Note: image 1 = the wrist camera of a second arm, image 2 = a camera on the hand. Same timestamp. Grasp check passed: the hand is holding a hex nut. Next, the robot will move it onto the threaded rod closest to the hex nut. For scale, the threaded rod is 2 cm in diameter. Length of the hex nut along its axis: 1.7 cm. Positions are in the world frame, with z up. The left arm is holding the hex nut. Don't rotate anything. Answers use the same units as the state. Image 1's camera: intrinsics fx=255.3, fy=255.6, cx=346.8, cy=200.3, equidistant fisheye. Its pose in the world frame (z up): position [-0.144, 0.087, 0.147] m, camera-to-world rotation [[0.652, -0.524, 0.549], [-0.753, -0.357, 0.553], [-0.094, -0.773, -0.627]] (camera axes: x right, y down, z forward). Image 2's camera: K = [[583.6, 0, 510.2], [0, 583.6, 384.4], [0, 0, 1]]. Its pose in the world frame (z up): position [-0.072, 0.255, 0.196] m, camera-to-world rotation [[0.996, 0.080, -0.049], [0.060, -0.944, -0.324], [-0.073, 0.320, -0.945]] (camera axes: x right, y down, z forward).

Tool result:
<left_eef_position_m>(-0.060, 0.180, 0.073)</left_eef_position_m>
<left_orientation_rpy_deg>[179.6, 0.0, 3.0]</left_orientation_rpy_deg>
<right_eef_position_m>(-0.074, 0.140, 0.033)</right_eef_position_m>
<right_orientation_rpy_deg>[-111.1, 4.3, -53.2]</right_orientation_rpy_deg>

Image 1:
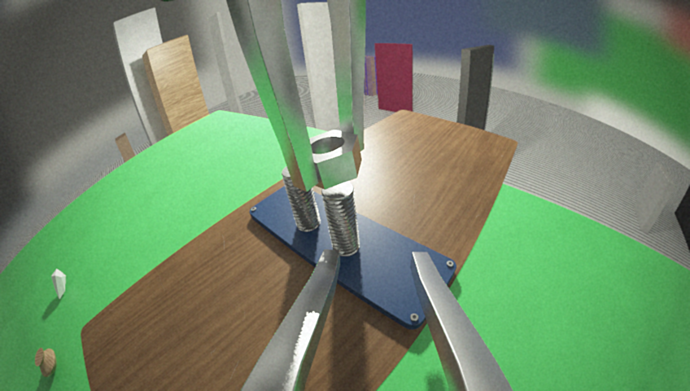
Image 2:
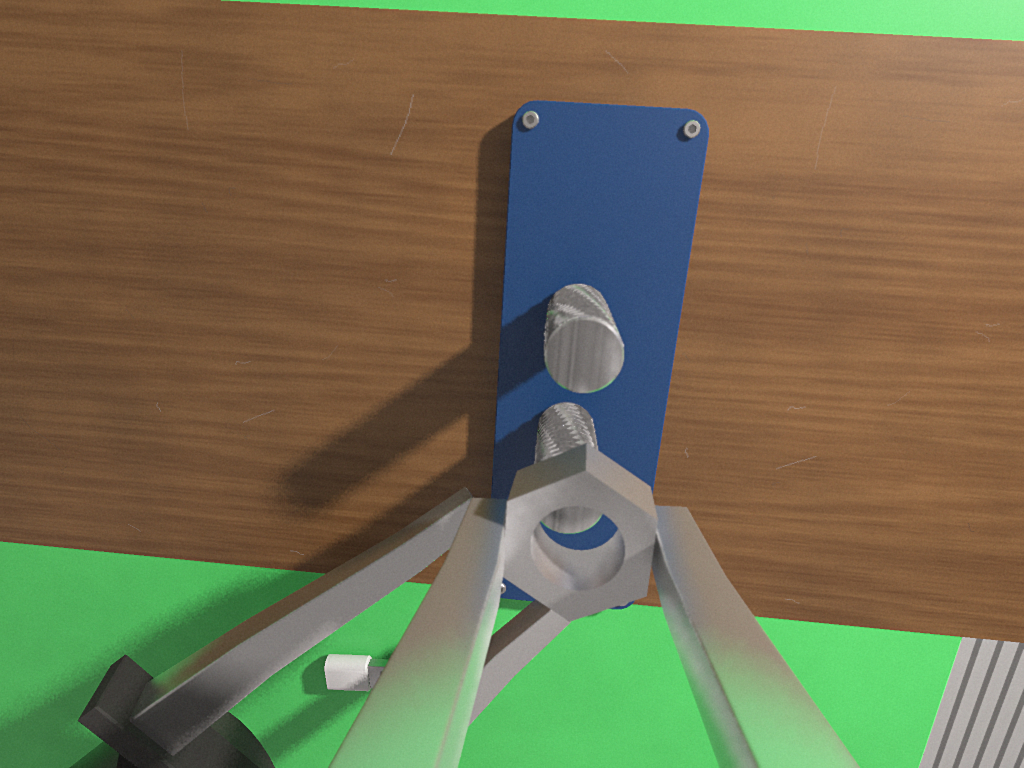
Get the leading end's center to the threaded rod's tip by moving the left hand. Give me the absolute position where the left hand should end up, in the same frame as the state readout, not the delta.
(-0.062, 0.176, 0.062)

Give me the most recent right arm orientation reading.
[-111.1, 4.3, -53.2]

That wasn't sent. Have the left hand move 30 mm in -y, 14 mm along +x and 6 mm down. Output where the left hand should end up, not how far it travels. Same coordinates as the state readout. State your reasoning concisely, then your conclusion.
Now at (-0.060, 0.180, 0.073)
Move by (0.014, -0.030, -0.006)
x: -0.060 + 0.014 = -0.046
y: 0.180 - 0.030 = 0.150
z: 0.073 - 0.006 = 0.067
Answer: (-0.046, 0.150, 0.067)
